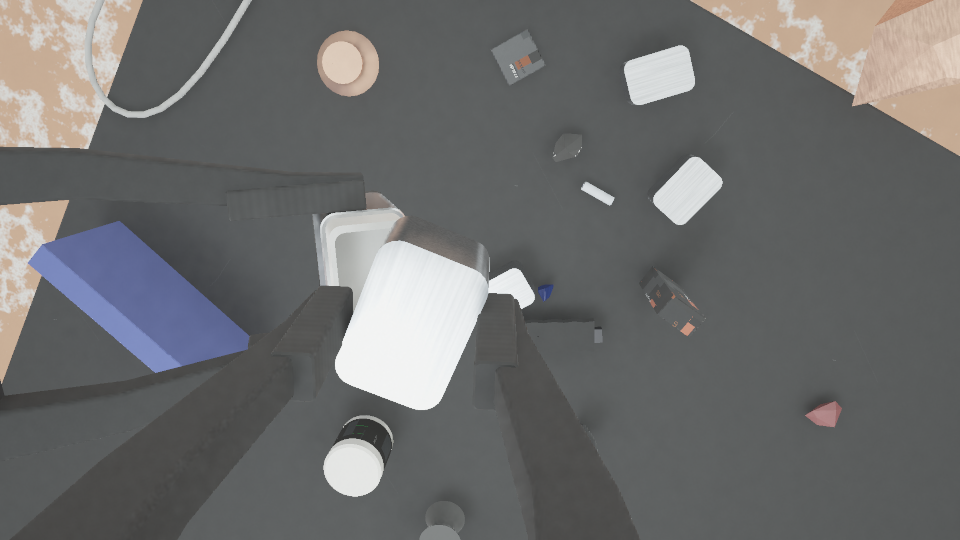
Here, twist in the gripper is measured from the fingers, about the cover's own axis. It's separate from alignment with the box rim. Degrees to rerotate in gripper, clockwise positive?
-21°

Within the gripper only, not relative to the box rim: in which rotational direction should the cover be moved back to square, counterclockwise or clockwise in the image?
Counterclockwise

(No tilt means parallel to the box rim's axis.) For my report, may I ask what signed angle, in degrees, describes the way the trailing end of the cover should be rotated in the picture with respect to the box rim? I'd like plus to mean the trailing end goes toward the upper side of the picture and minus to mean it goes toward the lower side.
+3°

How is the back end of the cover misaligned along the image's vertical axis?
Tilted down

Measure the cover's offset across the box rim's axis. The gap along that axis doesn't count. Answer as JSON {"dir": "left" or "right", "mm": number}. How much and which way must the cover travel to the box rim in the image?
{"dir": "left", "mm": 10.7}

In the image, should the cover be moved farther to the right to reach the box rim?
No

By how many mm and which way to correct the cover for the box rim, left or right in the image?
10.7 mm left

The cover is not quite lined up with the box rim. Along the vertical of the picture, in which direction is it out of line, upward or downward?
Upward

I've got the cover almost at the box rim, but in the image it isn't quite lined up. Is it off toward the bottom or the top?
top

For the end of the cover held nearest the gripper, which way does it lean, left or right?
left

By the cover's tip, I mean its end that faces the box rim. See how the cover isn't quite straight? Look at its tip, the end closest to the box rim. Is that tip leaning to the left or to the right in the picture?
Right

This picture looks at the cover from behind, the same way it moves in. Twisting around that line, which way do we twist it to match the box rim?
Counterclockwise.

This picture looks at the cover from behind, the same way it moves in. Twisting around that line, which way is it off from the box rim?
Clockwise.

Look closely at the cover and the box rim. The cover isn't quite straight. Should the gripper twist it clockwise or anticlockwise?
anticlockwise
